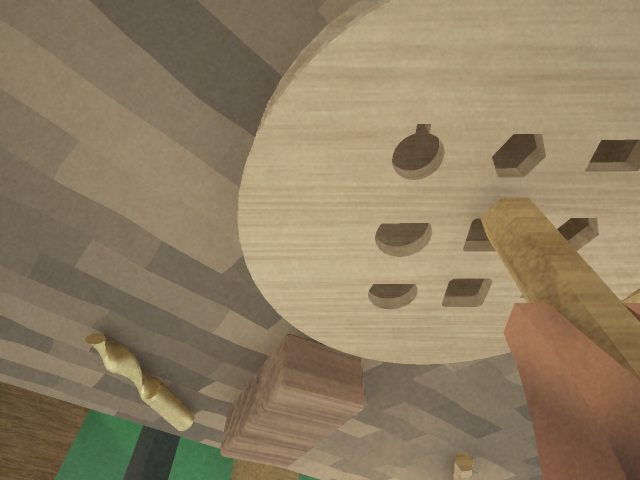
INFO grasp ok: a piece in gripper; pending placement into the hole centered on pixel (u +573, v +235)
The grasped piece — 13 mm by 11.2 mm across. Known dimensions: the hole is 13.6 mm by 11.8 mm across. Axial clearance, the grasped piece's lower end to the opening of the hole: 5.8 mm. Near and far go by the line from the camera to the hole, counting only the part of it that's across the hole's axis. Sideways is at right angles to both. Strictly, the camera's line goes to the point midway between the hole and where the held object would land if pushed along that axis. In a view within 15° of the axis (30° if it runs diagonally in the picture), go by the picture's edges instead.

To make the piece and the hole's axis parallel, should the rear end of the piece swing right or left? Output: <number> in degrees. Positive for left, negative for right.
+1.0
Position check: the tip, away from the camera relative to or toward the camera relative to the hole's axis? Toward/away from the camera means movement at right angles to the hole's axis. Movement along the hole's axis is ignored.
Toward
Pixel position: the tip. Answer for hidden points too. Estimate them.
(506, 217)
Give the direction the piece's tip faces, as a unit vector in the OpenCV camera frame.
[0.00, -0.62, 0.78]
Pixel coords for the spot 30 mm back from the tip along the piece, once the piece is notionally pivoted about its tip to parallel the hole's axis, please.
(576, 317)
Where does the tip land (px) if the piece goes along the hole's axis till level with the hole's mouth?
(497, 204)
